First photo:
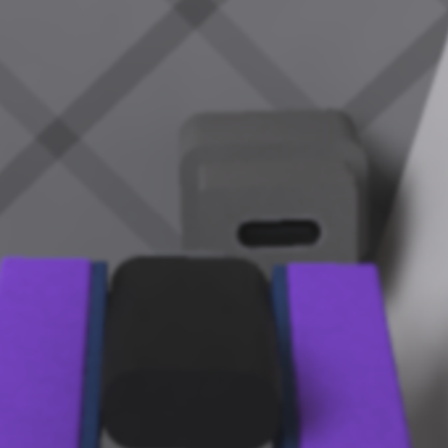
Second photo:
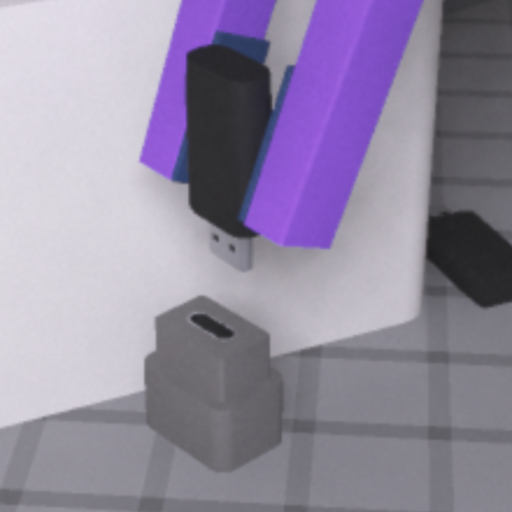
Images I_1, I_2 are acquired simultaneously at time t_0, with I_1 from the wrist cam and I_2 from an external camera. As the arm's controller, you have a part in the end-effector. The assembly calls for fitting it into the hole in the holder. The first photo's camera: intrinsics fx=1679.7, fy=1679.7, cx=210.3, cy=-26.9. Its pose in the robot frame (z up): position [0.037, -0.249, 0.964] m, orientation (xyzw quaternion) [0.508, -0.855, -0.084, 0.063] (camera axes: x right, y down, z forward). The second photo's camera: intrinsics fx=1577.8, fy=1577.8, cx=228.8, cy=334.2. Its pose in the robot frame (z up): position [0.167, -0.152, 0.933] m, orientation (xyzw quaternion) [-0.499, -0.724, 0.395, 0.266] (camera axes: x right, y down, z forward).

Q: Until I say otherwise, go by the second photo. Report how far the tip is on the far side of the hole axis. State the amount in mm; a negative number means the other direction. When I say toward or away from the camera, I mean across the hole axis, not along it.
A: -9.8

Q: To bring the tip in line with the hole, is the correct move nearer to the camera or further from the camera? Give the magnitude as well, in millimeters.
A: Further, 9.8 mm

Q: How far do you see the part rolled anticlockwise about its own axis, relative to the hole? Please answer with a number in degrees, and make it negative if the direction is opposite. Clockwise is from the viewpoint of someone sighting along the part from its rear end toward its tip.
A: -3.4
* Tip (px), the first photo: [188, 262]
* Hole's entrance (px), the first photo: [278, 233]
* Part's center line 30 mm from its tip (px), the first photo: [190, 408]
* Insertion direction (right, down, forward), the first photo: [-0.02, -0.21, 0.98]
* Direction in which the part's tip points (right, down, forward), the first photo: [-0.02, -0.19, 0.98]
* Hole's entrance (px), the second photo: [211, 326]
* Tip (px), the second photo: [231, 260]
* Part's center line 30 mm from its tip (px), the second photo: [227, 65]
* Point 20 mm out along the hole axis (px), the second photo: [209, 212]
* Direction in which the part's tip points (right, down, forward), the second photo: [0.02, 0.83, 0.56]
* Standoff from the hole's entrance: 17.5 mm
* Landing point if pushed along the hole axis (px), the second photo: [232, 361]
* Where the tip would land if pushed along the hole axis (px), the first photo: [186, 197]
